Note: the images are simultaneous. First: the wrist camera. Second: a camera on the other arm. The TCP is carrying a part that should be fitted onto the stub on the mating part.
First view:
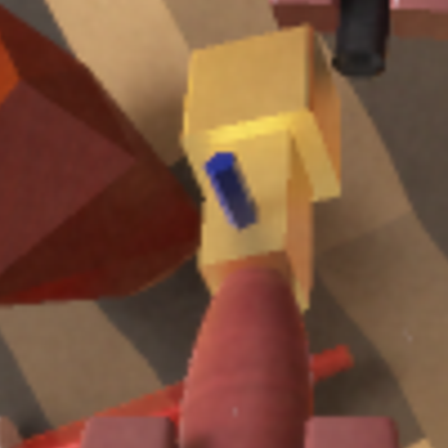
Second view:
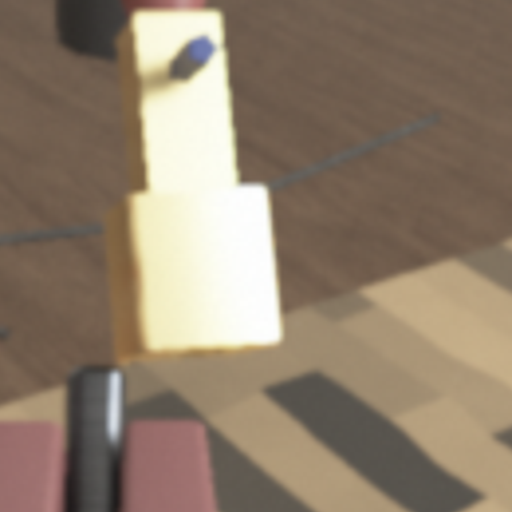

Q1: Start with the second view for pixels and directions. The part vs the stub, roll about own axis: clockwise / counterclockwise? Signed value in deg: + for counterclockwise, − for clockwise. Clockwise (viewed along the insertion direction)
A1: 15
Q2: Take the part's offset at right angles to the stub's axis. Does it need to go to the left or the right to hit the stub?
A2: left
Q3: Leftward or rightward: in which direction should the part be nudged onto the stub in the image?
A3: Leftward
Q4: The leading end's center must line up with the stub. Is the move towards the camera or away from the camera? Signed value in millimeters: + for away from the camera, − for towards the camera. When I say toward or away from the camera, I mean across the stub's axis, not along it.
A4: -0.2
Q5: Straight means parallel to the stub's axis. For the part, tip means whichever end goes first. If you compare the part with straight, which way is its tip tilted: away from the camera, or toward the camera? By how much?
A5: Away from the camera, 8 degrees
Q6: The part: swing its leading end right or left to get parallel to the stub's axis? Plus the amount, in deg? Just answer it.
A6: Left, 6°
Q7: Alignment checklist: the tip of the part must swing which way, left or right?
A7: left
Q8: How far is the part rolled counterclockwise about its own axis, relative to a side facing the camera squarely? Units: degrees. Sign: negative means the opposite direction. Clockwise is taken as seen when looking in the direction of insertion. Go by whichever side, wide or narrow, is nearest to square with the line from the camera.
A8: 16
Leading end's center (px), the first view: [267, 79]
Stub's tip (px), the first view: [357, 70]
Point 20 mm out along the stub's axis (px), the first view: [338, 219]
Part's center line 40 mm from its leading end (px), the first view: [250, 363]
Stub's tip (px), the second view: [96, 368]
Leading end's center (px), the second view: [196, 353]
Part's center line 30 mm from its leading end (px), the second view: [167, 34]
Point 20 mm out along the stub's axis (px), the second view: [99, 158]
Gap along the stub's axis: 1.5 mm
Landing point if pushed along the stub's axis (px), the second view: [196, 369]
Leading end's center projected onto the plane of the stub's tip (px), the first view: [269, 69]
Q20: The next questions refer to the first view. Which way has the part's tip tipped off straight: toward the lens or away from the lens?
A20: Away from the lens, by 8°.
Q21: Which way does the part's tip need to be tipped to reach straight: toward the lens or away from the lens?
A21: Toward the lens, by 8°.
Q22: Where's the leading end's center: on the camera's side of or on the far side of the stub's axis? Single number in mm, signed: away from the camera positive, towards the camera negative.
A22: 1.7
